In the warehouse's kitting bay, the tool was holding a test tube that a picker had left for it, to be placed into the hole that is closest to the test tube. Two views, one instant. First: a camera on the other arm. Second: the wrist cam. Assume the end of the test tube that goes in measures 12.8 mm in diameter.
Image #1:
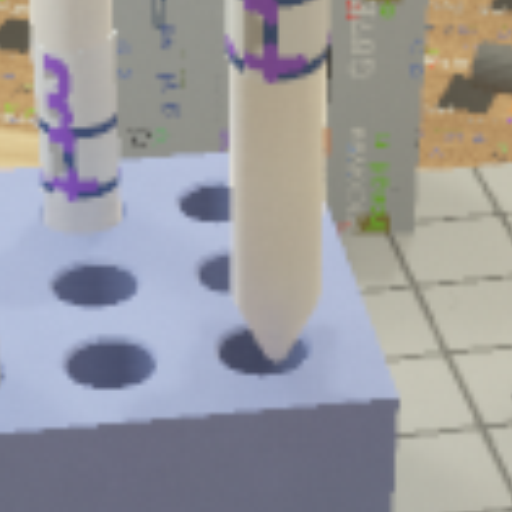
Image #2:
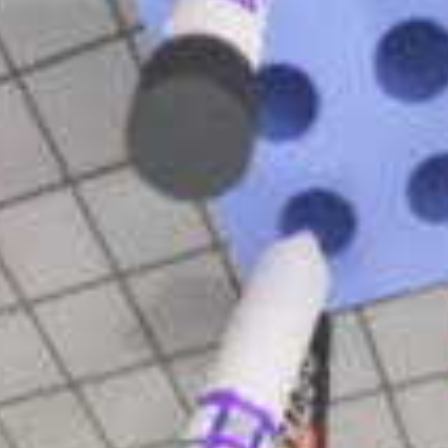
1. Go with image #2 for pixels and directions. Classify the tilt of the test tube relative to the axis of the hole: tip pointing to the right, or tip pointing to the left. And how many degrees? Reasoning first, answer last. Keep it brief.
Tip at (306, 239)
50 mm back along its center line: (236, 419)
If it were straight, that would be at (293, 419)
The difference has a component of 57.1 px to the left
At about 6.75 px/mm, that's 57.1 / 6.75 = 8.5 mm
Its tail end leans asin(8.5 / 50) = 10° that way, so its tip points to the right
Answer: right, 10°
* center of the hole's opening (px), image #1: (263, 348)
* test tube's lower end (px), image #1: (276, 353)
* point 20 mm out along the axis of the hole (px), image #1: (263, 226)
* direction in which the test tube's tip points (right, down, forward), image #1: [0.03, 0.63, 0.78]
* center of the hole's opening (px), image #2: (317, 226)
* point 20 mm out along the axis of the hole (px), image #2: (313, 290)
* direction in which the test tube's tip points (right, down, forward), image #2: [0.25, -0.70, 0.67]
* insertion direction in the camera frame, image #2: [0.09, -0.70, 0.71]
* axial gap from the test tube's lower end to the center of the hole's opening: 0.4 mm
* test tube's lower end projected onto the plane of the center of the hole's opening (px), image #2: (306, 237)
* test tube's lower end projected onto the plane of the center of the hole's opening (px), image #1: (276, 356)
